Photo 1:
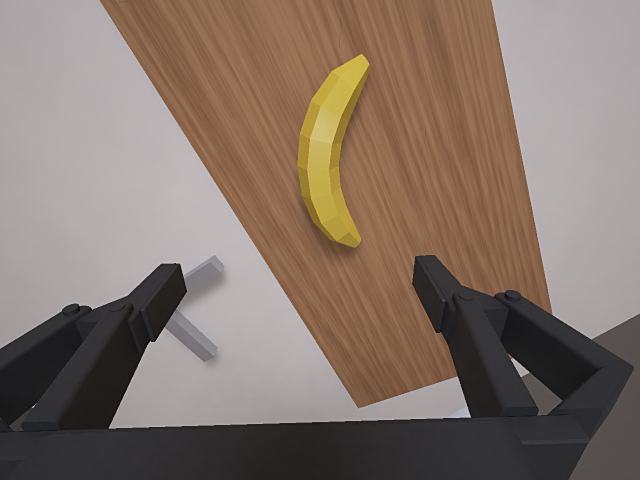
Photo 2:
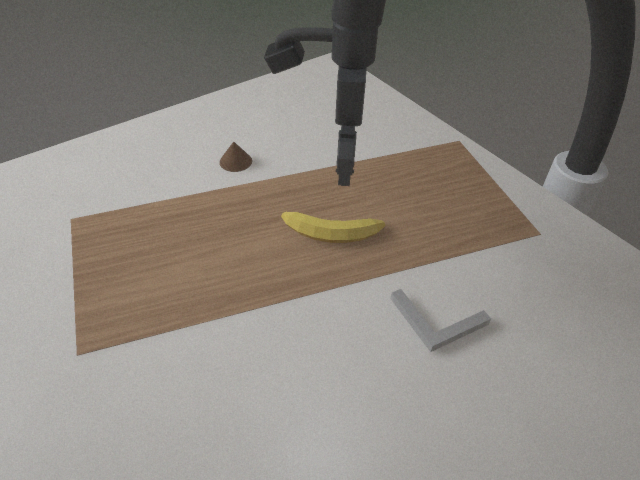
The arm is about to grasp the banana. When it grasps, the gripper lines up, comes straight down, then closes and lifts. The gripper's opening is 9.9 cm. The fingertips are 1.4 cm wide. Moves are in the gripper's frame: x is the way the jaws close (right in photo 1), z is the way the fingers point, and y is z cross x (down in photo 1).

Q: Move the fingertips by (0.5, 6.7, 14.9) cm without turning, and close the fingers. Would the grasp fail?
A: Yes.

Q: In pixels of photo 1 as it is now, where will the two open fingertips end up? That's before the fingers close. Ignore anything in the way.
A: (264, 252) and (368, 249)
